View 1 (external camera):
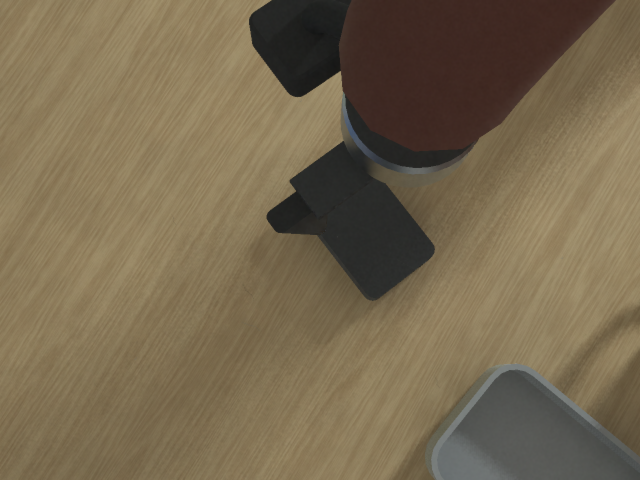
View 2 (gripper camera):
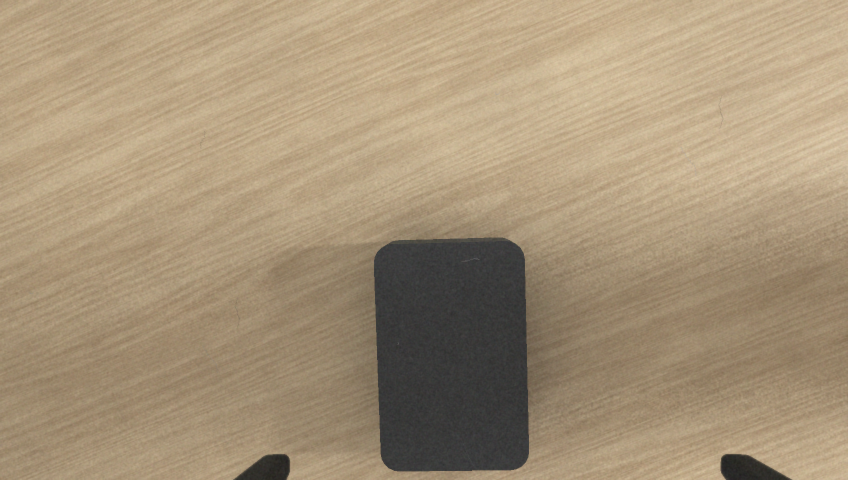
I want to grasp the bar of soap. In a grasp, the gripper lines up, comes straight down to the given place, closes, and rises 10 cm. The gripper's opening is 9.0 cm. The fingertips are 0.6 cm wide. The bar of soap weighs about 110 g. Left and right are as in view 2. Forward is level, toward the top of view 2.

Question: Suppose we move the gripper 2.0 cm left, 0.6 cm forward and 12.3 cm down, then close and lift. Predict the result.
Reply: It's held firmly, and lifts cleanly.

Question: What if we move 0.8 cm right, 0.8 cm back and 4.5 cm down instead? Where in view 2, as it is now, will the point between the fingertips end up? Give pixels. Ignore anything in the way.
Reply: (514, 423)

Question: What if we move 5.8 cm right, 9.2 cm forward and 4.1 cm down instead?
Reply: (711, 62)

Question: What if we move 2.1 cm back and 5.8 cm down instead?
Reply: (485, 451)

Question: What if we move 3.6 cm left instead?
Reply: (329, 462)

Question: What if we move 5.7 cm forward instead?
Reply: (504, 193)

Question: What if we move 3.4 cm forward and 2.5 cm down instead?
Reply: (494, 288)

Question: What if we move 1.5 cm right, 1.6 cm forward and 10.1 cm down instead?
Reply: (520, 307)
